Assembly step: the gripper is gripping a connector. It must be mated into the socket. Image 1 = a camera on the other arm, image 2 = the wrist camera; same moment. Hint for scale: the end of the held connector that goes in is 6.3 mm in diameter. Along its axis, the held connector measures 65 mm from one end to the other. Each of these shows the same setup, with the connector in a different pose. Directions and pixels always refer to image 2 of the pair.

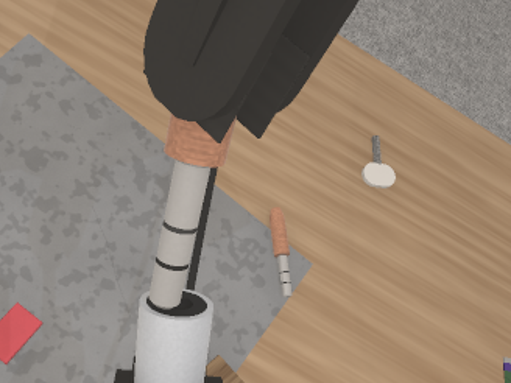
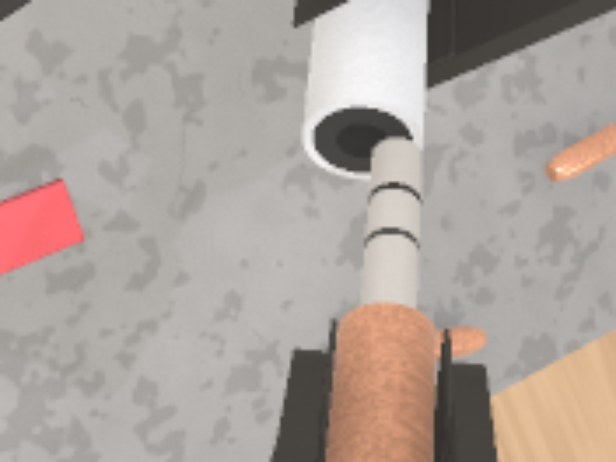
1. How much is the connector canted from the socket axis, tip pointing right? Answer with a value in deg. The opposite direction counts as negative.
+0.5
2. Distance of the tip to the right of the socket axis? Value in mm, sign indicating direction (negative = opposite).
+4
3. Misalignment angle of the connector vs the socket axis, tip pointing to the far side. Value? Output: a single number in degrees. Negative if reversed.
+7.1
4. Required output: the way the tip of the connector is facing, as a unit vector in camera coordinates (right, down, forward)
[0.03, -0.72, 0.70]
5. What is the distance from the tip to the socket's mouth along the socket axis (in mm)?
1 mm

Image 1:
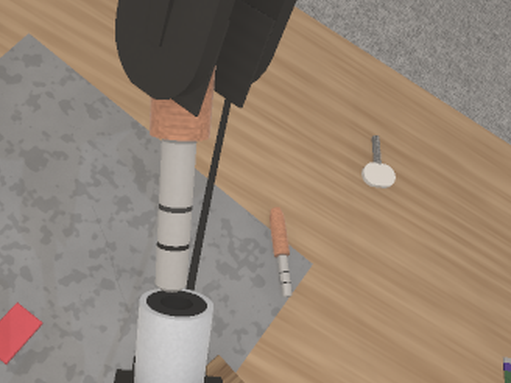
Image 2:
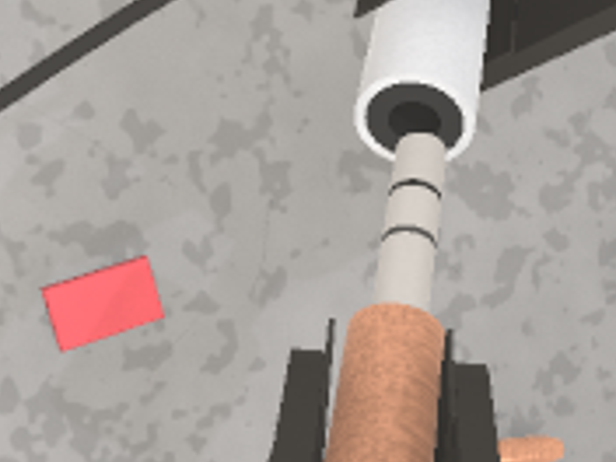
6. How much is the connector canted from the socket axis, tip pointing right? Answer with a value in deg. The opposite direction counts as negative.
-1.0
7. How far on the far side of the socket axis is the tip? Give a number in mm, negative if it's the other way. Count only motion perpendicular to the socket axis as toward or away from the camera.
+1
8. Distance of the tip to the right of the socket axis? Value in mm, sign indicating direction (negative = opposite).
+2
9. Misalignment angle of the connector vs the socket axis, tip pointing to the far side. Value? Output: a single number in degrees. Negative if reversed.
-1.7
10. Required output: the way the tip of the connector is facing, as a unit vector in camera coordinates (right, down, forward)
[0.10, -0.73, 0.67]
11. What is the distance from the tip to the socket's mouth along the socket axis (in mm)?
4 mm

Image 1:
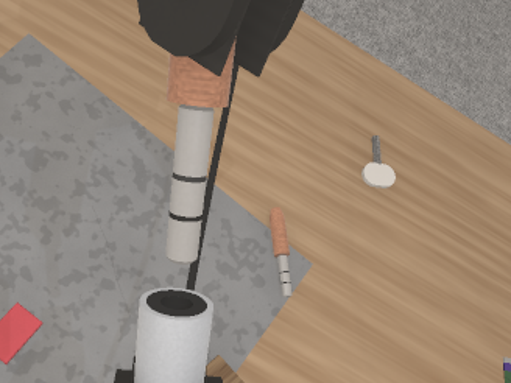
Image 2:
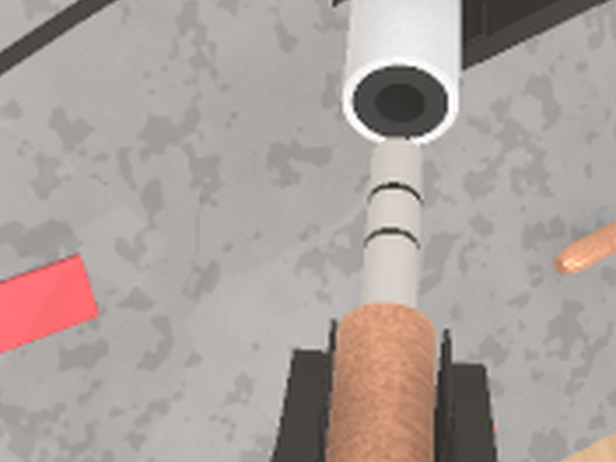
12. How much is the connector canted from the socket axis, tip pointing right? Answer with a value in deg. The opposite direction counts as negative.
0.0
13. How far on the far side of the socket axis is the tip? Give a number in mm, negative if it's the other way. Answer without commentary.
0
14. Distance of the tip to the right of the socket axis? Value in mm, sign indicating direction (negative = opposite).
0
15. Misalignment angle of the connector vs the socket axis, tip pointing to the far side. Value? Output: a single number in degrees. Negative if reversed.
0.0
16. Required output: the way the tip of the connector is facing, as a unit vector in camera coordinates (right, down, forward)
[0.03, -0.72, 0.70]
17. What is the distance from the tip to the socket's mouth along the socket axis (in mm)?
9 mm

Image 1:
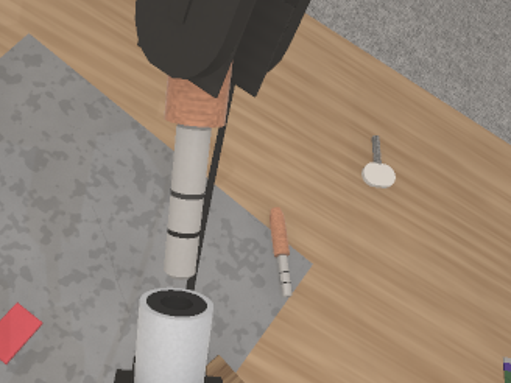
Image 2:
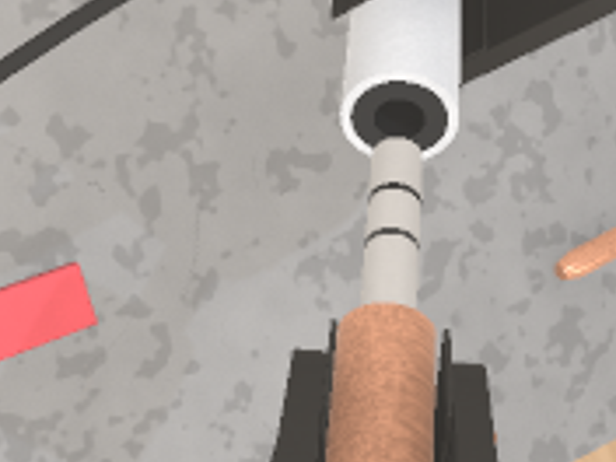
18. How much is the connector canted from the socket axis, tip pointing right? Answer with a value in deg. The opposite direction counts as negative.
0.0
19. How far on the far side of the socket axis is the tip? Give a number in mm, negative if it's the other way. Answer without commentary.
0
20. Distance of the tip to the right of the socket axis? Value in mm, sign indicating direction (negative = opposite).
0
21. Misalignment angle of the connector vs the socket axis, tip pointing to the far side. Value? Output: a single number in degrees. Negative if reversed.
0.0
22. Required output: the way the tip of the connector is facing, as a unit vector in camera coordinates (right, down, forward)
[0.03, -0.72, 0.70]
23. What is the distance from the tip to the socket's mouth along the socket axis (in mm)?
6 mm

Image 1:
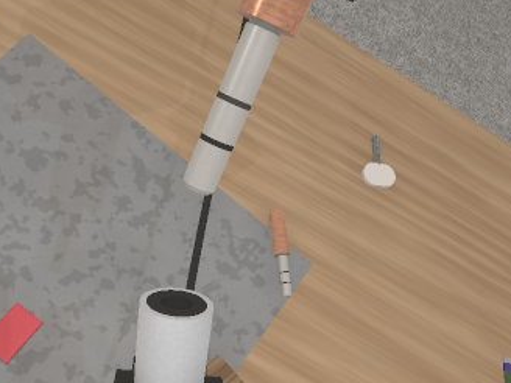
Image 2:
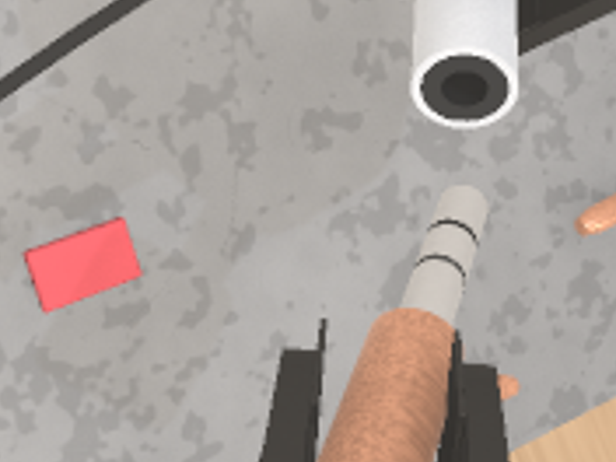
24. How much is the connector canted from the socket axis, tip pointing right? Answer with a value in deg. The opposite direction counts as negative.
+10.3
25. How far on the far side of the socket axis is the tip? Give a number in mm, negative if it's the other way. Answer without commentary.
-2
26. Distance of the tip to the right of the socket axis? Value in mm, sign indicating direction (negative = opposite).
0
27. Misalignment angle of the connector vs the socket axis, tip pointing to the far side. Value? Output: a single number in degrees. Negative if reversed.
+13.2
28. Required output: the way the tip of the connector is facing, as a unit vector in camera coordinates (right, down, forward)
[0.22, -0.56, 0.80]
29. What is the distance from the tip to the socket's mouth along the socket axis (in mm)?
24 mm

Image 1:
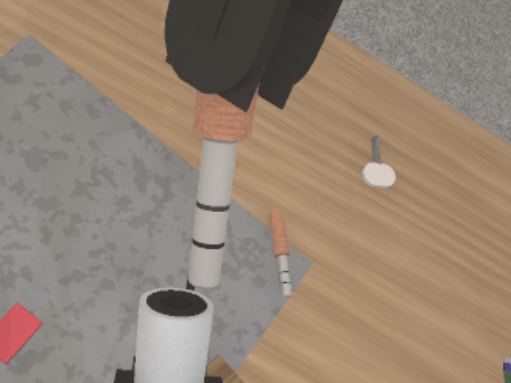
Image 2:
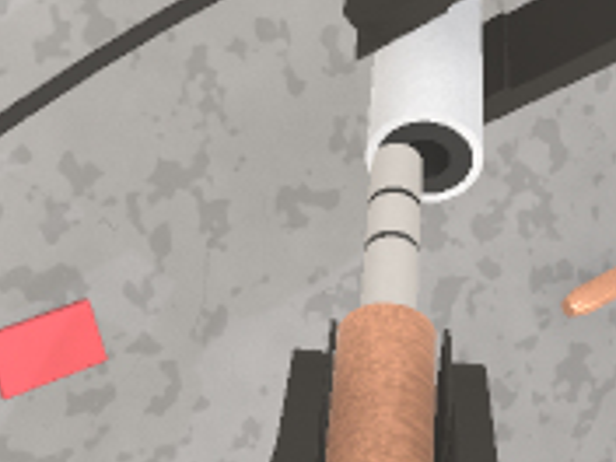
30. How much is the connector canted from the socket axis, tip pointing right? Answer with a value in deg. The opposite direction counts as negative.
0.0
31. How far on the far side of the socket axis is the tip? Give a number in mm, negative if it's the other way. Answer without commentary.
-4
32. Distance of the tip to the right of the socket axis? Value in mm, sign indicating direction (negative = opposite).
-4
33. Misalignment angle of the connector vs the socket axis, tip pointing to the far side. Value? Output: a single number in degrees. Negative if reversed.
0.0
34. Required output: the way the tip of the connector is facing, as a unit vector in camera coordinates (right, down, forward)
[0.03, -0.70, 0.72]
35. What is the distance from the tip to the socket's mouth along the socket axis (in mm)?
4 mm
